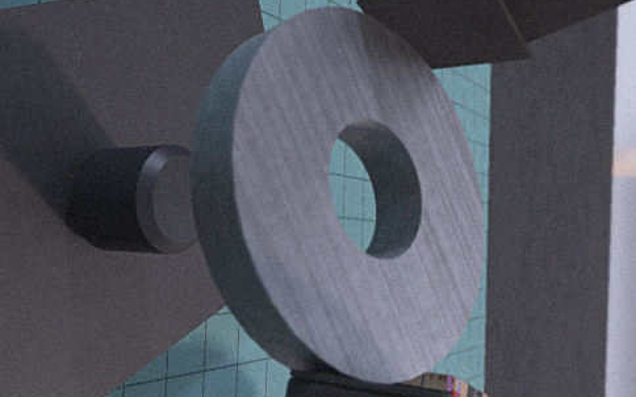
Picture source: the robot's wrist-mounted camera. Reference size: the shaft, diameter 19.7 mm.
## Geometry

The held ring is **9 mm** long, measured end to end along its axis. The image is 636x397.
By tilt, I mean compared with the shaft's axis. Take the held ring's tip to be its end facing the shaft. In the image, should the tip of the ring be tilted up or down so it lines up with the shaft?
up
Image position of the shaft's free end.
(183, 199)
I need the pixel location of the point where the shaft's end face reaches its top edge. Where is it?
(183, 155)
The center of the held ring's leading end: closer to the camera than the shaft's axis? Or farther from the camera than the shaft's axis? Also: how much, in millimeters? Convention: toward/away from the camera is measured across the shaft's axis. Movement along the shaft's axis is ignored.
0.0 mm
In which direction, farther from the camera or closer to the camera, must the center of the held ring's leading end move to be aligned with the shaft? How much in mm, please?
0.0 mm
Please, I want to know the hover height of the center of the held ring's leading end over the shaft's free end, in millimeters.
30.1 mm
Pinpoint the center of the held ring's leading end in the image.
(332, 199)
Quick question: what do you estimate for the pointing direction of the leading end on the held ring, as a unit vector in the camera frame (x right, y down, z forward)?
[-0.65, 0.18, 0.74]
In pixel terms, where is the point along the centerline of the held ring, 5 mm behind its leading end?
(357, 193)
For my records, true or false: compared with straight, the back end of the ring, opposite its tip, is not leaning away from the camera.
True
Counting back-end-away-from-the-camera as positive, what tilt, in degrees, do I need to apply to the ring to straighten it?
12 degrees
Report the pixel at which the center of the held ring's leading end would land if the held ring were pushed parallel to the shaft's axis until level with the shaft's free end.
(183, 199)
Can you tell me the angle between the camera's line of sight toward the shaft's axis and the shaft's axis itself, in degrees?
49 deg
